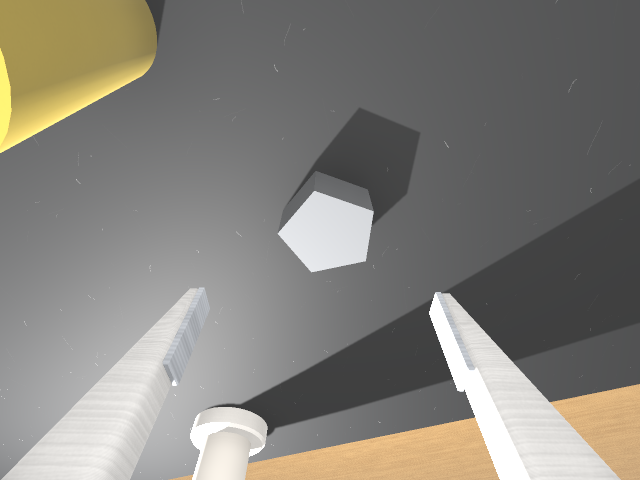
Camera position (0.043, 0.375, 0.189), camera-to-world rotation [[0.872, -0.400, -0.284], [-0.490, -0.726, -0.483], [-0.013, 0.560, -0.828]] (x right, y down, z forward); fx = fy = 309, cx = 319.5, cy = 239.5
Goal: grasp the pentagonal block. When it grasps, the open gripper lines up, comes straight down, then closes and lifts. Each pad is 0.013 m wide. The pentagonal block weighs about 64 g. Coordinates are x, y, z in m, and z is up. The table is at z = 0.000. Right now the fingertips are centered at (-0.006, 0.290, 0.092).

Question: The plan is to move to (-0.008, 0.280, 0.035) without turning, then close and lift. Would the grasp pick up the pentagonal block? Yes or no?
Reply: No

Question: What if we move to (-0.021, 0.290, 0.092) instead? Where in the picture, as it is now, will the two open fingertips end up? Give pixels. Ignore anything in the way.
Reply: (181, 309) and (398, 313)

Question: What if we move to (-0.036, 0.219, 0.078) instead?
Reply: (254, 372) and (414, 376)

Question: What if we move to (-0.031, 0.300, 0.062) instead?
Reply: (179, 261) and (364, 264)

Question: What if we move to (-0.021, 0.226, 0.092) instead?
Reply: (264, 381) and (442, 384)
